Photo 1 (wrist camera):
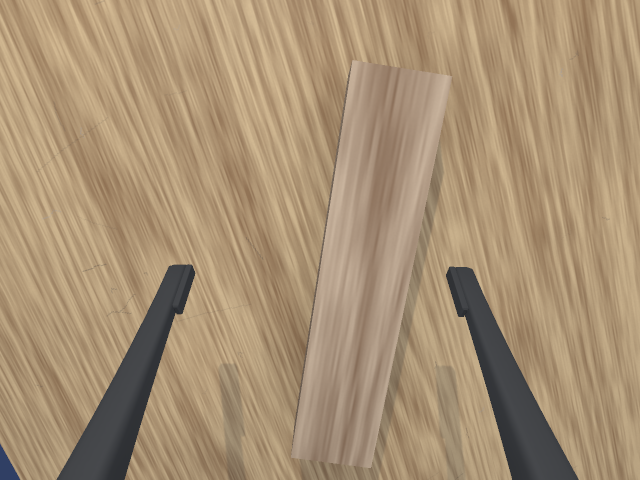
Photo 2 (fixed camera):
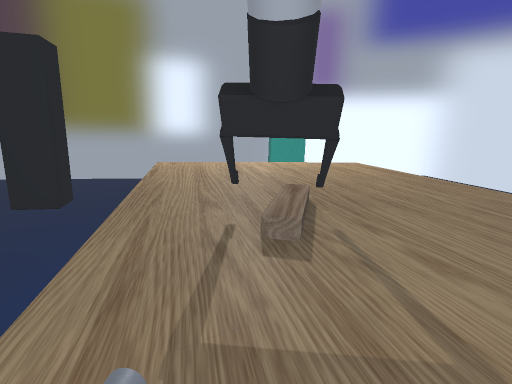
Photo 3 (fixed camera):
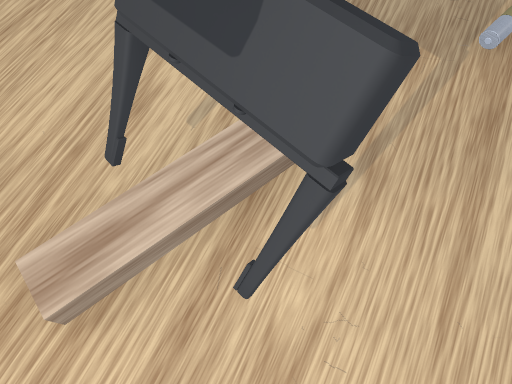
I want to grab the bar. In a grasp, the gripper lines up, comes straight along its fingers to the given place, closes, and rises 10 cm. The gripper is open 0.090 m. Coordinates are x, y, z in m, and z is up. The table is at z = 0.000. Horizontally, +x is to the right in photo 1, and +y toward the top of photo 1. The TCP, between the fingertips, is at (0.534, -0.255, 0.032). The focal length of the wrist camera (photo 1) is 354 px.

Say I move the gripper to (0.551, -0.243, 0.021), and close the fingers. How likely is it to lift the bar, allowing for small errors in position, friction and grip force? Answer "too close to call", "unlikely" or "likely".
likely
